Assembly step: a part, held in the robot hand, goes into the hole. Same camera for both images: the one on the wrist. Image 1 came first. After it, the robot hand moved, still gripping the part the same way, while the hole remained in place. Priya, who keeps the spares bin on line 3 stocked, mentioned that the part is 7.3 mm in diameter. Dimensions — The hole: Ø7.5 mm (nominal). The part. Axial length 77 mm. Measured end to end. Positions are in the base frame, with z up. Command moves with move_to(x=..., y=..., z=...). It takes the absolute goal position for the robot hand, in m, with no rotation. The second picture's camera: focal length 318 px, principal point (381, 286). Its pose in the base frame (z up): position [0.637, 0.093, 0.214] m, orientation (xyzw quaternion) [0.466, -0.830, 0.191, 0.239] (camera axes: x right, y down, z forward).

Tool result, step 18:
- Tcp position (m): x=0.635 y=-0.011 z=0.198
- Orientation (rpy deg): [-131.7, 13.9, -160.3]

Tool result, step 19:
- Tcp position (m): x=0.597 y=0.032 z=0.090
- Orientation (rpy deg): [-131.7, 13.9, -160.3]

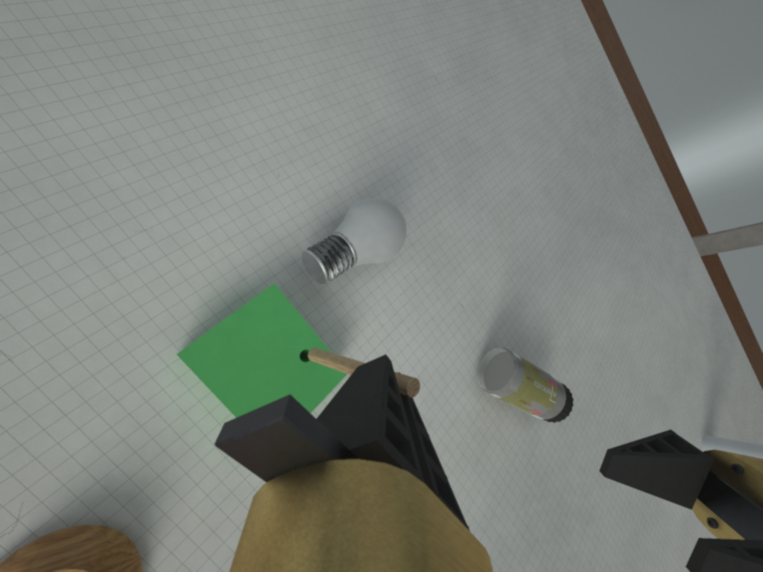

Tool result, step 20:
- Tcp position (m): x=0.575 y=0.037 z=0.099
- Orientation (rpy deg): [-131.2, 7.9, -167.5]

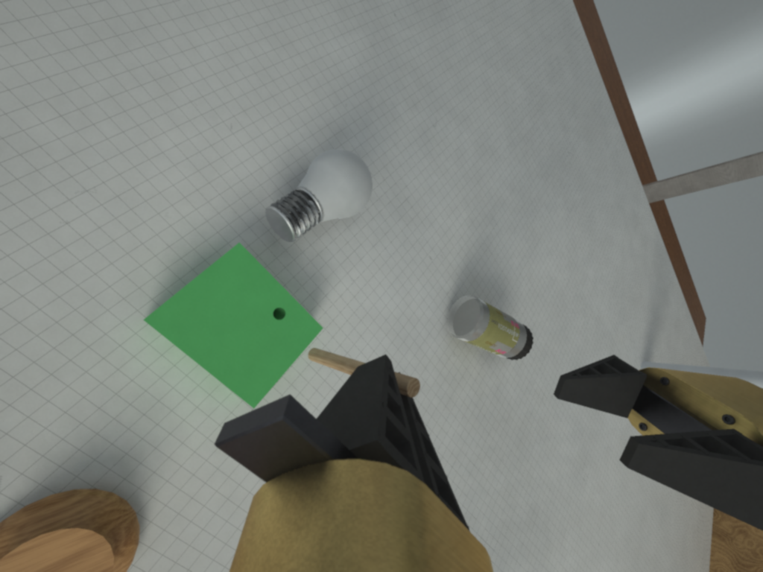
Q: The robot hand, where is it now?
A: x=0.575 y=0.037 z=0.099
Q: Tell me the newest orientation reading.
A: [-131.2, 7.9, -167.5]
